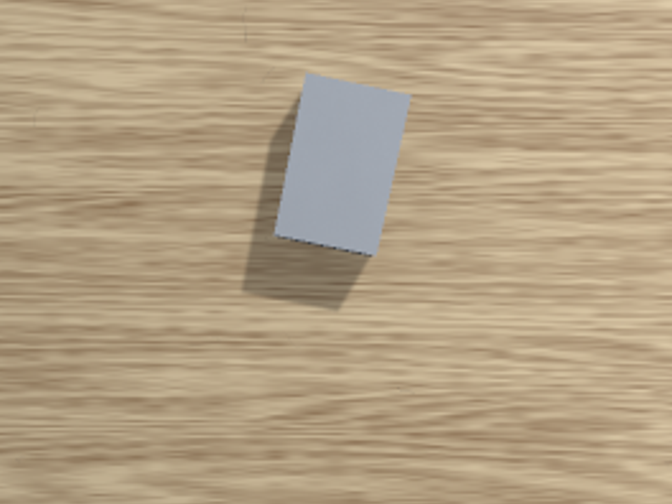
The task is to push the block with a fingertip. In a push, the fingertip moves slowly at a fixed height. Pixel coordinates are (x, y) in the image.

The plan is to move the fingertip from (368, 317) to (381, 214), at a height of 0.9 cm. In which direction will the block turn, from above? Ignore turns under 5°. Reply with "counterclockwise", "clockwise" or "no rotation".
counterclockwise

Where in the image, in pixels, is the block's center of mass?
(339, 169)

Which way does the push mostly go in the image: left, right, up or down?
up
